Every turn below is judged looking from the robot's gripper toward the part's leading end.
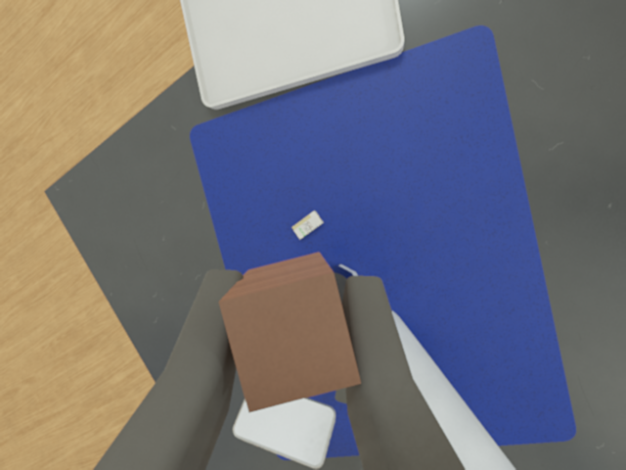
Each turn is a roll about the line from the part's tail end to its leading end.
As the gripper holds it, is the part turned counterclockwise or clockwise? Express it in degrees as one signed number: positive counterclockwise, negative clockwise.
+17

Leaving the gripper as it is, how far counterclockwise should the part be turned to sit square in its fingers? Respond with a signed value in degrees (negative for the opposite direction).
-17

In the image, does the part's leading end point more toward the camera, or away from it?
away
